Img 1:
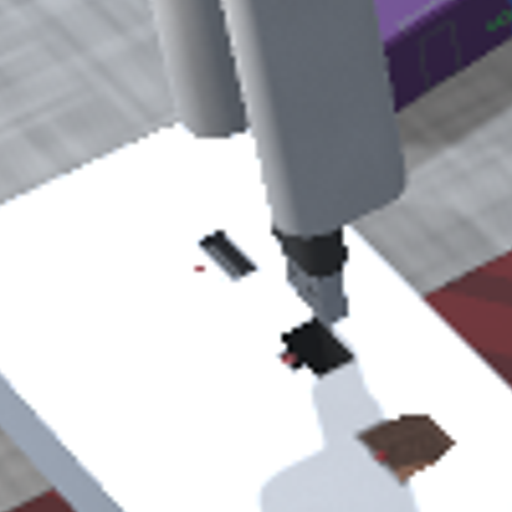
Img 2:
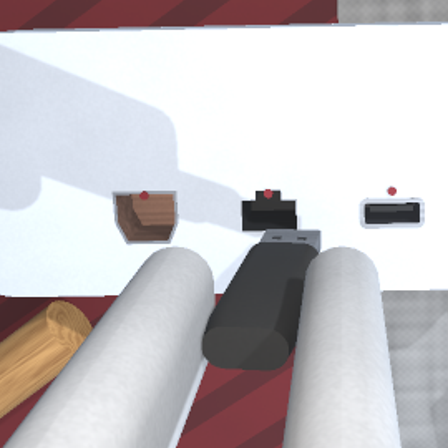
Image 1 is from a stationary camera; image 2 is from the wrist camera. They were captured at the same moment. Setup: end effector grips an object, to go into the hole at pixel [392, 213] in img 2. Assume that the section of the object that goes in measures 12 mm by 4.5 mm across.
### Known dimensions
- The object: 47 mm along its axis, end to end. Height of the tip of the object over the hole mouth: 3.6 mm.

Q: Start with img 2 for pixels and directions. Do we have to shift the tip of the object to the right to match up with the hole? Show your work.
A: Tip at (293, 238), hole at (392, 213)
Gap along the axis ≈ 3.6 mm
Pushed straight in, it lands at (295, 233)
Its miss has a component of 97.2 px to the left
Scale that way ≈ 4.48 px/mm
Offset = 97.2 / 4.48 = 21.7 mm
Answer: Yes

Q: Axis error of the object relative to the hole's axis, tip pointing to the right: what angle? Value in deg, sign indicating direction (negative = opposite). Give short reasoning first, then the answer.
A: Tip at (293, 238)
30 mm back along its center line: (267, 299)
If it were straight, that would be at (281, 298)
The difference has a component of 14.7 px to the left
At about 5.72 px/mm, that's 14.7 / 5.72 = 2.6 mm
Its rear end leans asin(2.6 / 30) = 5° that way, so its tip points to the right
Answer: 5

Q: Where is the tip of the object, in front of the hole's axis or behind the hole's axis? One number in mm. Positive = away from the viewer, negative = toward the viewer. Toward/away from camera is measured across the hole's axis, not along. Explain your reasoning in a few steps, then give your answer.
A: Img 2: tip at (293, 238), hole at (392, 213)
Img 1: tip at (318, 300), hole at (228, 255)
Let g be the gap along the axis, d the offset away from img 2's camera, and s the offset to the right in img 2
s ≈ -21.7 mm
In img 2 it looks 0.7 mm out along the axis: 0.32 g + 0.92 d + 0.22 s = 0.7
In img 1 it looks -9.6 mm out along the axis: 0.75 g + 0.24 d + 0.62 s = -9.6
Solving: g = 3.6 mm, d = 4.7 mm
Answer: 4.7
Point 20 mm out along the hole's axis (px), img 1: (206, 162)
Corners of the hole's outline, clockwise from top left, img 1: (195, 241), (221, 229), (260, 269), (234, 282)
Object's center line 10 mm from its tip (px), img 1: (312, 256)
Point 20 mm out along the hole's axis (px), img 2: (399, 245)
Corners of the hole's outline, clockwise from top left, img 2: (364, 203), (419, 202), (419, 223), (364, 224)
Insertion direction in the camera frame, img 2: [0.00, -0.21, 0.98]
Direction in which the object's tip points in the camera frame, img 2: [0.09, -0.21, 0.97]
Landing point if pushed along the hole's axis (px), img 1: (322, 316)
